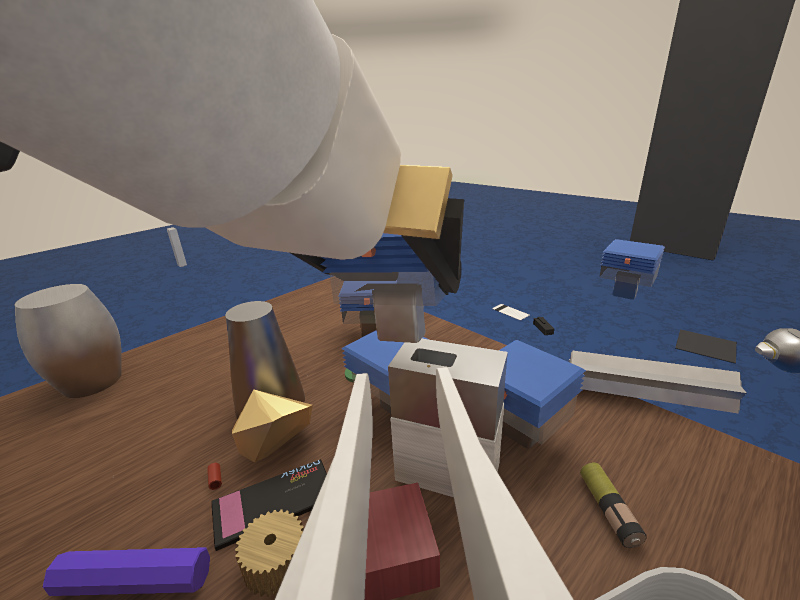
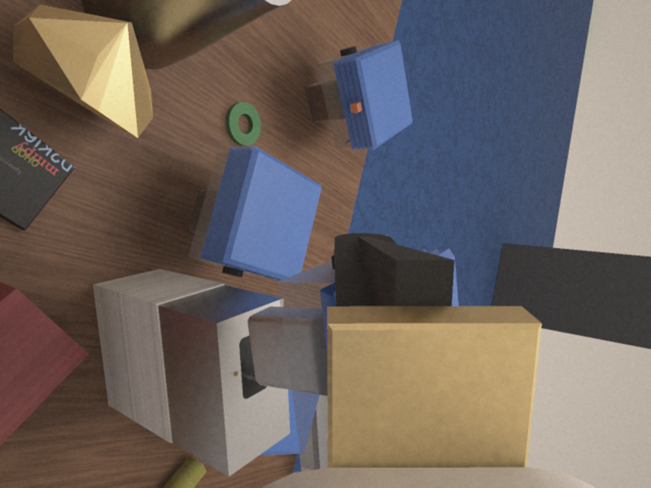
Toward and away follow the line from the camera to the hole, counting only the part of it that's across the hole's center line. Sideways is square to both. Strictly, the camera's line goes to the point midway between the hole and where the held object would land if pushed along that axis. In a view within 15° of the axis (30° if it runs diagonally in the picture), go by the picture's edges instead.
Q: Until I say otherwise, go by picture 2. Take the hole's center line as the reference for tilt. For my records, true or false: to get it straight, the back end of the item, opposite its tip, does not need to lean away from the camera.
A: True
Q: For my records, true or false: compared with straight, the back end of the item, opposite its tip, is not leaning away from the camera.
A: False
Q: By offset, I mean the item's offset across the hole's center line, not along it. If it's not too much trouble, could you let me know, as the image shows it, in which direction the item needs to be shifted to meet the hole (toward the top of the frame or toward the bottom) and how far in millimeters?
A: Toward the bottom of the frame, 8.0 mm
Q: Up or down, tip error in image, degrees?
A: Down 9°
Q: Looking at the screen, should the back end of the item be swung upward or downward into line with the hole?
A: downward
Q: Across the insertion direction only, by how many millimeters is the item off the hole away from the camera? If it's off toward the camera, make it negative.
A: -17.3 mm
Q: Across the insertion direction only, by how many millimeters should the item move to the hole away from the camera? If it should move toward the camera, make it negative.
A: +17.3 mm
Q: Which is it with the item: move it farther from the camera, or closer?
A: Move it farther from the camera, 17.3 mm.
